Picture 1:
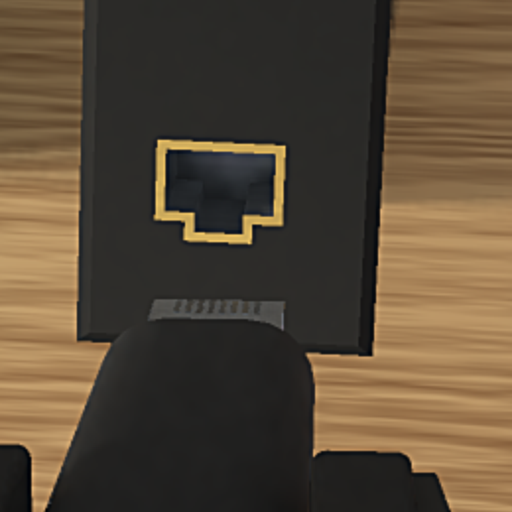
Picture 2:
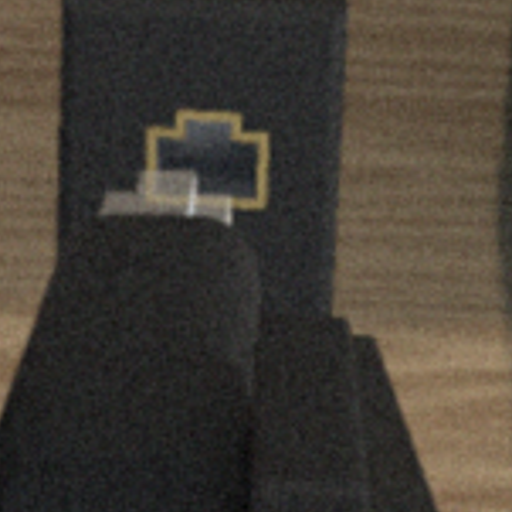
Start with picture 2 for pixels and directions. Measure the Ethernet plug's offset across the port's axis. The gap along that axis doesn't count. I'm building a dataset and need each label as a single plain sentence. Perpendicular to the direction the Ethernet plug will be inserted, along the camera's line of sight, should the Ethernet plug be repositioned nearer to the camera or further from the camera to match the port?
It should be repositioned further from the camera.
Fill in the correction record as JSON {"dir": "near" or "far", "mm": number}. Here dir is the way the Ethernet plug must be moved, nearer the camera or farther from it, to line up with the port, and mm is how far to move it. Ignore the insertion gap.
{"dir": "far", "mm": 5}
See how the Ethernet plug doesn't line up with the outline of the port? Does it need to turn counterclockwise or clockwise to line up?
clockwise
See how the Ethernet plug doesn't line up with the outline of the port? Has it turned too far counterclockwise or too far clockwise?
counterclockwise
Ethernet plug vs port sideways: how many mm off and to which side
3 mm, left
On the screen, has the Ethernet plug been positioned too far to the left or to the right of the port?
It has been positioned too far to the left.
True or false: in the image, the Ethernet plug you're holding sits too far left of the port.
True
